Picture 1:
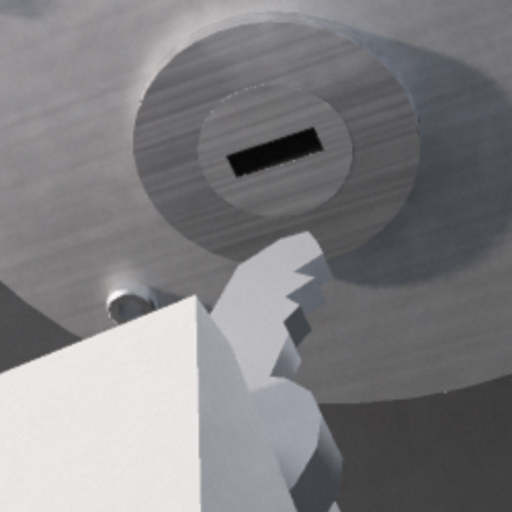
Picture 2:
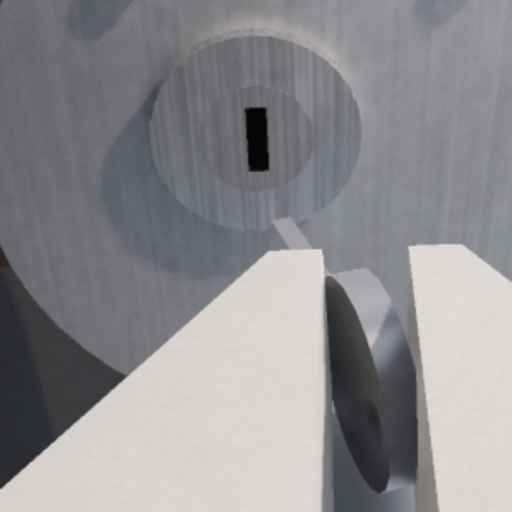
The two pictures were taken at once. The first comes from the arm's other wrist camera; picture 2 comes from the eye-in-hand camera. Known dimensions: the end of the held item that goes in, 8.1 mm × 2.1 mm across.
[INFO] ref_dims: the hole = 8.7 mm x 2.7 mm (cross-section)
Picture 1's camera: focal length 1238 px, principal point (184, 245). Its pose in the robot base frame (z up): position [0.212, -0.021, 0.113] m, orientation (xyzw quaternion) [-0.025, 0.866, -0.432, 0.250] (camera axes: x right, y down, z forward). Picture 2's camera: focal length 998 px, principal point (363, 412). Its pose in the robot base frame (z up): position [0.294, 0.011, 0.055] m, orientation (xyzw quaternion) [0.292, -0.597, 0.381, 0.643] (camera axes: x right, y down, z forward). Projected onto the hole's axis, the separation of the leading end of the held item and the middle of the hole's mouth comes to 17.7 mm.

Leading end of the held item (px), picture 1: (299, 246)
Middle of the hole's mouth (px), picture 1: (274, 152)
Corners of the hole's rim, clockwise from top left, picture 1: (225, 155), (313, 126), (324, 150), (236, 178)
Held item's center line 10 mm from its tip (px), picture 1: (266, 311)
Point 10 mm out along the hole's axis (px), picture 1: (268, 214)
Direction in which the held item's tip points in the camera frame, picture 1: [0.31, -0.47, 0.83]
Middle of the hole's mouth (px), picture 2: (257, 140)
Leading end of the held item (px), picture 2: (278, 241)
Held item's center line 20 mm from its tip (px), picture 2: (330, 323)
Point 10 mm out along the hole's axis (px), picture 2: (262, 181)
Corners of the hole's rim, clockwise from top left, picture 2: (244, 107), (266, 106), (269, 171), (248, 172)
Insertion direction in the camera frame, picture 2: [-0.14, -0.67, 0.73]
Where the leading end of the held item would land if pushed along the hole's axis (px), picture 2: (267, 165)
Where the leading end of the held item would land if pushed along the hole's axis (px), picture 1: (305, 131)
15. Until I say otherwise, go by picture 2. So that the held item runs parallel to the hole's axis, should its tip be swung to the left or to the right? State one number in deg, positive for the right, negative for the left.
11
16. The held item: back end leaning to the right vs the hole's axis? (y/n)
Yes
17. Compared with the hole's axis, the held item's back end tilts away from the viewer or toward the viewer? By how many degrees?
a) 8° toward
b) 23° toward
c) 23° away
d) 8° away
a
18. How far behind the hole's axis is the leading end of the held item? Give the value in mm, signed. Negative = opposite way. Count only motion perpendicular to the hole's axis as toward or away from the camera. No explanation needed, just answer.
3.5
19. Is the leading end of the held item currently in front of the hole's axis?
No
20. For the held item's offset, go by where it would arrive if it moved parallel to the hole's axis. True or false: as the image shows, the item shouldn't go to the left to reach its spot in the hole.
False
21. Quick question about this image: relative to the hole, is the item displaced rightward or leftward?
It's displaced rightward.
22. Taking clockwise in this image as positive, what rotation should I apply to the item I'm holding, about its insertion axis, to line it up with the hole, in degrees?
+3°
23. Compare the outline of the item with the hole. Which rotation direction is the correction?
Clockwise
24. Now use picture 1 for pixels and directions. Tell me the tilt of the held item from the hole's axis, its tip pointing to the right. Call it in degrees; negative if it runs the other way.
12
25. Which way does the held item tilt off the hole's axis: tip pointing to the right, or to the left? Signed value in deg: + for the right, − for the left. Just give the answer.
12
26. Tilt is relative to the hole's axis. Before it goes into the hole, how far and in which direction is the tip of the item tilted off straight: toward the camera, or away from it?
6° away from the camera
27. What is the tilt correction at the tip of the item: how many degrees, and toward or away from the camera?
6° toward the camera
